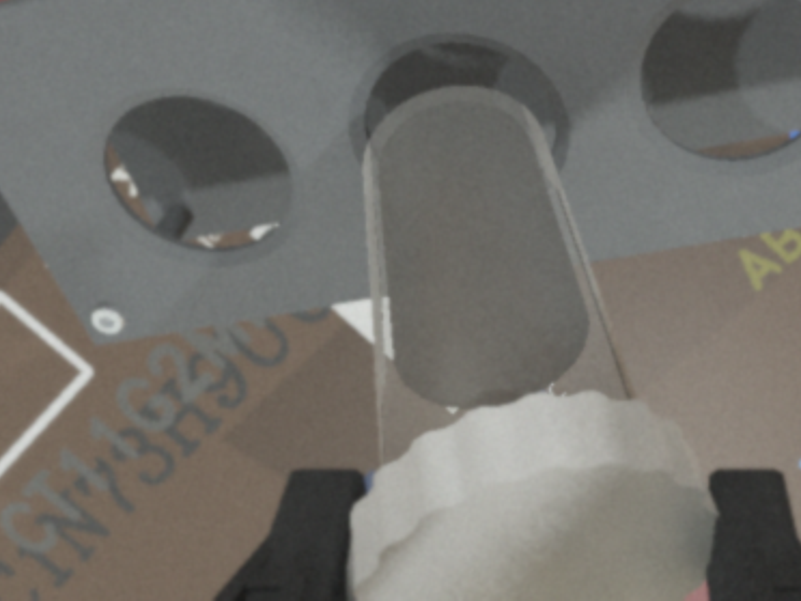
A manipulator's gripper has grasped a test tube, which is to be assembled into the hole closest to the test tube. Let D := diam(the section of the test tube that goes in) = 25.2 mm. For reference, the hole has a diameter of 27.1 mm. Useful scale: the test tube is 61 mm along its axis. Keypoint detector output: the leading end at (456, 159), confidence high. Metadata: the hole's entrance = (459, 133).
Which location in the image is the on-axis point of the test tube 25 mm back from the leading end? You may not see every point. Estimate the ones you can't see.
(481, 285)
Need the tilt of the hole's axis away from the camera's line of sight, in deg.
31
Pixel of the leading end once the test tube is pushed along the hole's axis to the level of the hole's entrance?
(458, 148)
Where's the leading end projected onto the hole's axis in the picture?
(456, 145)
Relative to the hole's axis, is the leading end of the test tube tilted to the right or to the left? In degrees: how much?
15° left
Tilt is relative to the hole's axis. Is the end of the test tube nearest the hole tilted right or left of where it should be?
left
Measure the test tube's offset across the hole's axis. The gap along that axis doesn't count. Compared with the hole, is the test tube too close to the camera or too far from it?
Too far
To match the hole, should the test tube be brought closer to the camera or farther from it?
Closer
